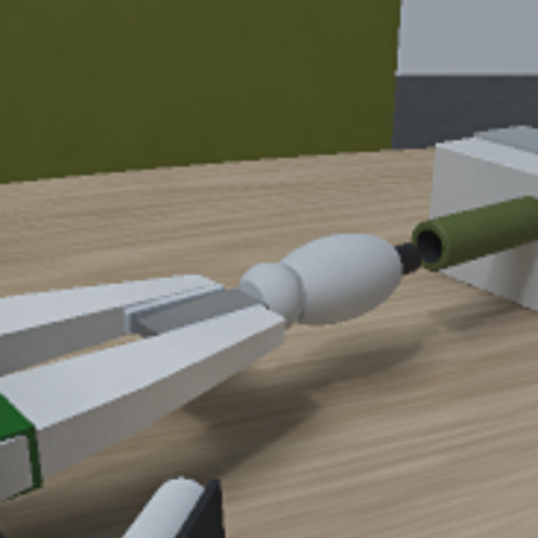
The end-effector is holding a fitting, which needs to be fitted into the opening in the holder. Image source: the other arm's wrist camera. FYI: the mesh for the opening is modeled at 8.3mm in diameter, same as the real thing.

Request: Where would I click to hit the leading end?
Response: [410, 257]

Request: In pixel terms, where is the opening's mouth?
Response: [429, 246]

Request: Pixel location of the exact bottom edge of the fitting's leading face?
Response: [415, 272]

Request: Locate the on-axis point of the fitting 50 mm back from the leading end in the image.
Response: [240, 306]

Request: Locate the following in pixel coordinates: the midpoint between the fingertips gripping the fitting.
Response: [242, 305]

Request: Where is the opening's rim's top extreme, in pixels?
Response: [424, 229]

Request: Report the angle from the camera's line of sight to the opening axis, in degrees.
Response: 44°

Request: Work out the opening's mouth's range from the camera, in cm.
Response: 22.8 cm

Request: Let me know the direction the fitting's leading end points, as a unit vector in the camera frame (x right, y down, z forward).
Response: [0.72, -0.23, 0.65]

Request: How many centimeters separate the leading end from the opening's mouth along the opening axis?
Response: 0.66 cm

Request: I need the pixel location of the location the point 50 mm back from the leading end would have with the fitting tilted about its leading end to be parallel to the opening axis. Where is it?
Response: [240, 306]

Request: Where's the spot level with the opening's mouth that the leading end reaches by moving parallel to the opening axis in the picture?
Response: [429, 252]

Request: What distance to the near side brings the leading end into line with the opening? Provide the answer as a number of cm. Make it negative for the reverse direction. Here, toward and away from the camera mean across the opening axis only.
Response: 0.04

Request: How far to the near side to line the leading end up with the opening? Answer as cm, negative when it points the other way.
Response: 0.04

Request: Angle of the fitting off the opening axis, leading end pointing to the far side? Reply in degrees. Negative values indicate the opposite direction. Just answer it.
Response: 0

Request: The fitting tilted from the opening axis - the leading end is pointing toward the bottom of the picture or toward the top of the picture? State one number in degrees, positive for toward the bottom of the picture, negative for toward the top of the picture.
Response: 0
